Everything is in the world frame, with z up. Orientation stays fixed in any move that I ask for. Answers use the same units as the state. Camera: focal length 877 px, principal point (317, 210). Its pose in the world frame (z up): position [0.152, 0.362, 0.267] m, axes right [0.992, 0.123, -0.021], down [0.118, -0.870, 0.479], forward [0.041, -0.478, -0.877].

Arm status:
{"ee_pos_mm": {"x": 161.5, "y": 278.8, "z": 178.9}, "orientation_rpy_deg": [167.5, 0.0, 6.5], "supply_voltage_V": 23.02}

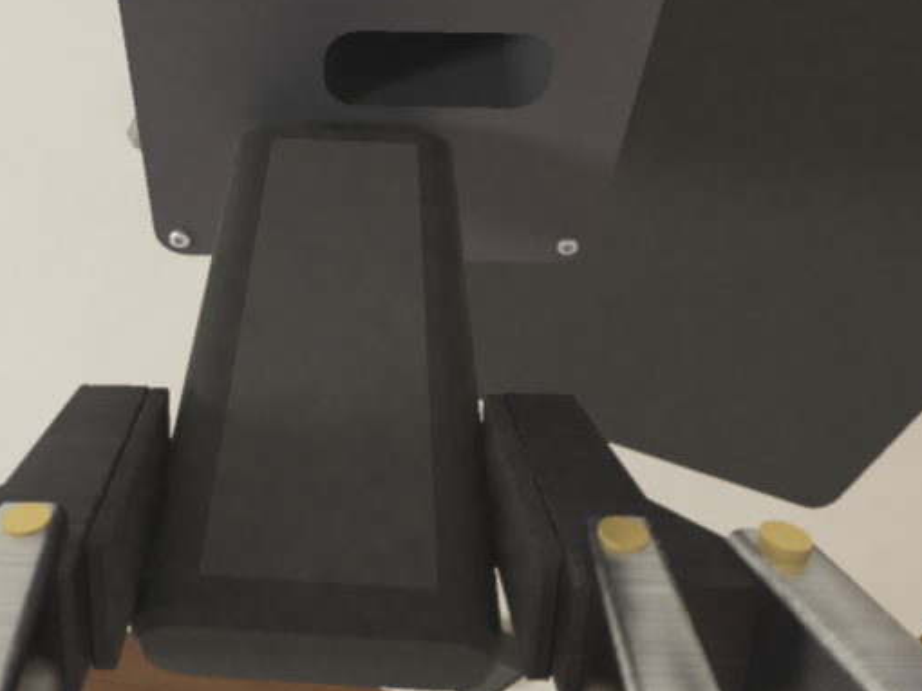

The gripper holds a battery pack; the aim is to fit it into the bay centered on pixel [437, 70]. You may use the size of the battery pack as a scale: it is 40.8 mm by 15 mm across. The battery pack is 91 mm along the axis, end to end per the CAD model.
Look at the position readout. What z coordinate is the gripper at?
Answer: 178.9 mm

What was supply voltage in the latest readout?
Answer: 23.02 V

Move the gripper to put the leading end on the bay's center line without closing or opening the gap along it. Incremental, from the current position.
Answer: {"x": 14.6, "y": 17.1, "z": 3.3}

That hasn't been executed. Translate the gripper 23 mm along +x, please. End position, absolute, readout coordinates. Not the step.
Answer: {"x": 184.5, "y": 278.8, "z": 178.9}
